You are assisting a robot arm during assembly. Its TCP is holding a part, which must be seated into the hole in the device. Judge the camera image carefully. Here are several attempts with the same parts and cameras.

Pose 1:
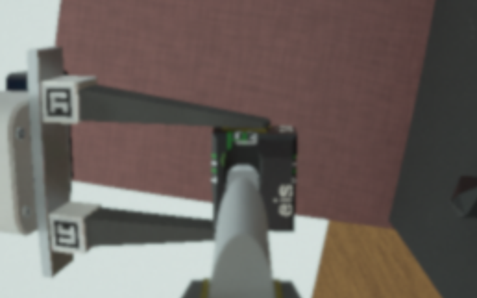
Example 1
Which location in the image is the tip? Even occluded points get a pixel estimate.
(242, 187)
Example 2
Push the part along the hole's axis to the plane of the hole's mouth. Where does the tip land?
(242, 170)

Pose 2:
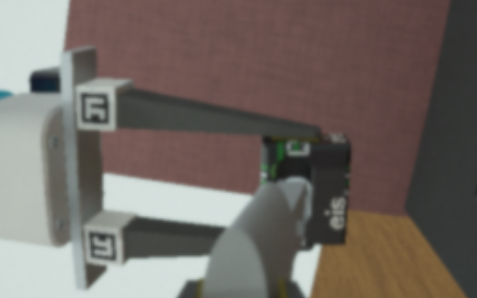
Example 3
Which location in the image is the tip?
(296, 199)
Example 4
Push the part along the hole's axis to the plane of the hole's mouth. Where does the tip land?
(293, 188)

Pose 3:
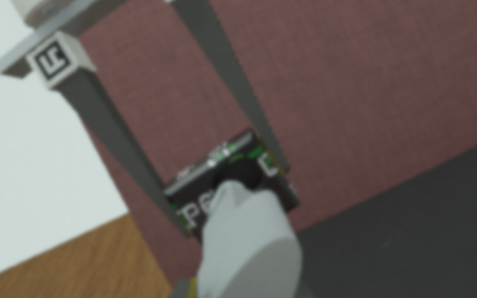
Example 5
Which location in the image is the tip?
(227, 202)
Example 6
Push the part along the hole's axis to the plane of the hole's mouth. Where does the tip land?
(227, 195)

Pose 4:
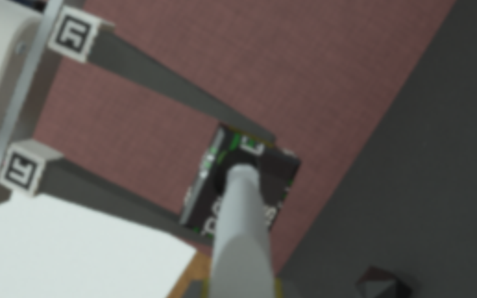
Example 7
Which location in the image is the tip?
(242, 187)
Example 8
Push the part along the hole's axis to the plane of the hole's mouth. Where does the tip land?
(240, 180)

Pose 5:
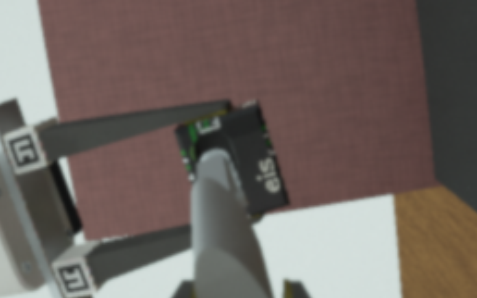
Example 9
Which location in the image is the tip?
(219, 171)
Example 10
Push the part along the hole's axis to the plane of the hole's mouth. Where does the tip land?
(220, 163)
